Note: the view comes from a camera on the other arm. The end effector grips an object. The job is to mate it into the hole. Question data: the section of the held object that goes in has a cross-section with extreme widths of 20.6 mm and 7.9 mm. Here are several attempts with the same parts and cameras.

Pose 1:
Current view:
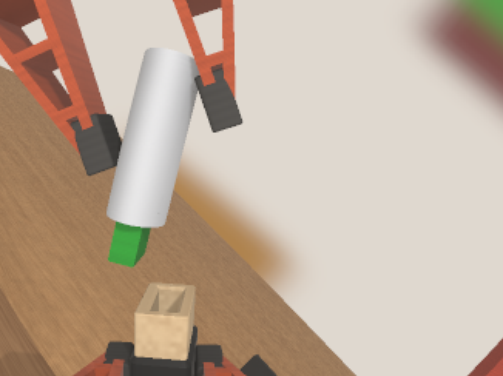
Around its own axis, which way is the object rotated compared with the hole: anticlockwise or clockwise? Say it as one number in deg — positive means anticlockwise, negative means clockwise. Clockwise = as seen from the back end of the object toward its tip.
0.0
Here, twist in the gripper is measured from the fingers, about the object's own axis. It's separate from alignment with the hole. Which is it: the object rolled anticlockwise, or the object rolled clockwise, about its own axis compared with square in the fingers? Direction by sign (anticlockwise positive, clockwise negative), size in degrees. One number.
2.3
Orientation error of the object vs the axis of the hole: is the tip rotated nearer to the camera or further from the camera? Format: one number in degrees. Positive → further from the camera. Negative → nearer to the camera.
-2.4
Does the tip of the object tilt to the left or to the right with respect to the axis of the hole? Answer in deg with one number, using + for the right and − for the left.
-11.9
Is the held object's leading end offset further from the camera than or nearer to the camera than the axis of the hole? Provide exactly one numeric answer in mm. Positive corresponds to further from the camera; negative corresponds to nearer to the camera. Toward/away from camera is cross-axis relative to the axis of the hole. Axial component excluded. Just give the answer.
2.0
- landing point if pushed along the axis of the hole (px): (127, 295)
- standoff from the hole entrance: 12.7 mm

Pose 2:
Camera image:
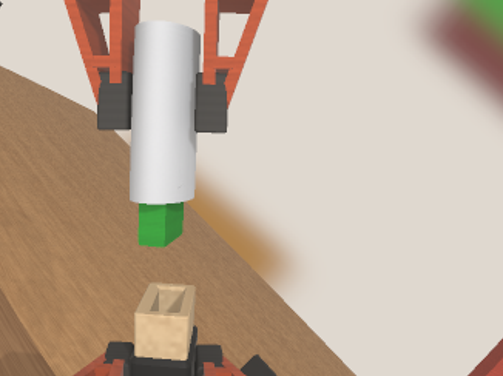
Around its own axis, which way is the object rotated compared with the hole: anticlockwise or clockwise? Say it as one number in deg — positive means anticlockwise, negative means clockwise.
-9.0
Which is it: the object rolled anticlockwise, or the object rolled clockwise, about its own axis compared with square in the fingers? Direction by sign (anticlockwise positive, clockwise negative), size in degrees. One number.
-9.0
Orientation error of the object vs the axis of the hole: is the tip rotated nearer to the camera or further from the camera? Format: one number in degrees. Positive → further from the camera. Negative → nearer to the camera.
-1.4
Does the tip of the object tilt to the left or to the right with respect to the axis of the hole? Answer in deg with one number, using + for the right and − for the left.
-0.2
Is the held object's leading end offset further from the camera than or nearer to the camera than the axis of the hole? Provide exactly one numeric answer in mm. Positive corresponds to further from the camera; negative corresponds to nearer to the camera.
-0.5
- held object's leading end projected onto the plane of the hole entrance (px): (160, 298)
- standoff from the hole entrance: 19.3 mm

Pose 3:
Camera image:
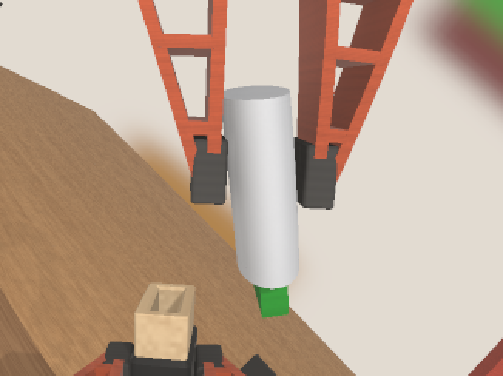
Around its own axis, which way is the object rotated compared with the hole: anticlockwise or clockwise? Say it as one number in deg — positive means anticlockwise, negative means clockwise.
5.1
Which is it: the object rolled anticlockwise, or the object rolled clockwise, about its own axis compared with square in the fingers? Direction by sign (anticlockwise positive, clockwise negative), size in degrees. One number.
0.8
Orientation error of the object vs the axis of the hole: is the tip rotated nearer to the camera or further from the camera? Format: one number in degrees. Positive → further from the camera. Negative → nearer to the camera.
11.0
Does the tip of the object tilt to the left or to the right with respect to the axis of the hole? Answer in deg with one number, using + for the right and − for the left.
8.7
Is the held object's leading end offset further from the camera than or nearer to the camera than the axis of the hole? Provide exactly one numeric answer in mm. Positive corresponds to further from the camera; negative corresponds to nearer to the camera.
-3.1
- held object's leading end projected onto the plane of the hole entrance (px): (268, 308)
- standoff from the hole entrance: 3.0 mm

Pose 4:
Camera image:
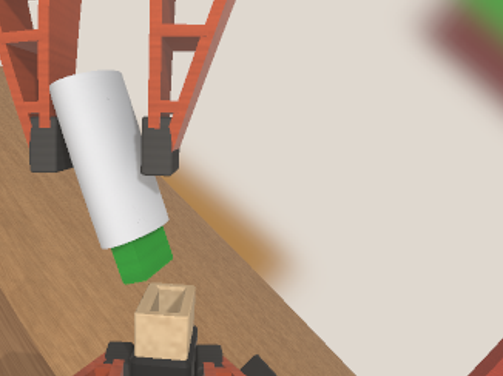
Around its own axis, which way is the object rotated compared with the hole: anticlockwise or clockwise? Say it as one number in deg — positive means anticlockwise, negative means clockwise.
-17.6
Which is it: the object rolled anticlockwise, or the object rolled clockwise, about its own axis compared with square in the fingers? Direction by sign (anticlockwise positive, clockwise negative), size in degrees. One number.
-17.8
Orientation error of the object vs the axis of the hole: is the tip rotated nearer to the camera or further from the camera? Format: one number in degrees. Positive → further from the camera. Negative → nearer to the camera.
-4.0
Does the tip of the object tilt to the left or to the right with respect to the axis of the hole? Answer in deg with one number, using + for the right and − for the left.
19.4
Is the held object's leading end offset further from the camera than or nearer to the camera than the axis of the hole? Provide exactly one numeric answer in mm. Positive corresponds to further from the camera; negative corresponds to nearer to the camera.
1.0
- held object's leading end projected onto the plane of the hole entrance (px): (149, 296)
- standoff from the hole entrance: 8.5 mm

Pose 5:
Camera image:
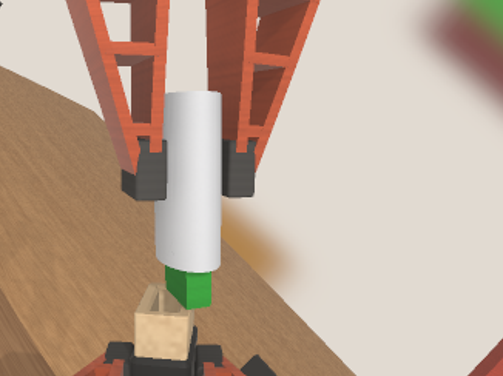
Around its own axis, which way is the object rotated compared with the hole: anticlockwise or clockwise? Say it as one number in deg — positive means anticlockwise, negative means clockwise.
25.0
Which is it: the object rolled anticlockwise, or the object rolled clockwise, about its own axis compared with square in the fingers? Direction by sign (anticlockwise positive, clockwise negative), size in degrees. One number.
0.0
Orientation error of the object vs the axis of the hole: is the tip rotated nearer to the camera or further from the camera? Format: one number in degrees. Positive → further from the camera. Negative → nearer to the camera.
-0.3
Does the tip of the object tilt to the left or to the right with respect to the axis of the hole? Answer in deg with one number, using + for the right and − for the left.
2.6
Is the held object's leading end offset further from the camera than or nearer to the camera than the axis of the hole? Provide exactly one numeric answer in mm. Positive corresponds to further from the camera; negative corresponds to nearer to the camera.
-0.1
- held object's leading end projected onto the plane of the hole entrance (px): (187, 299)
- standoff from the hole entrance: 0.5 mm
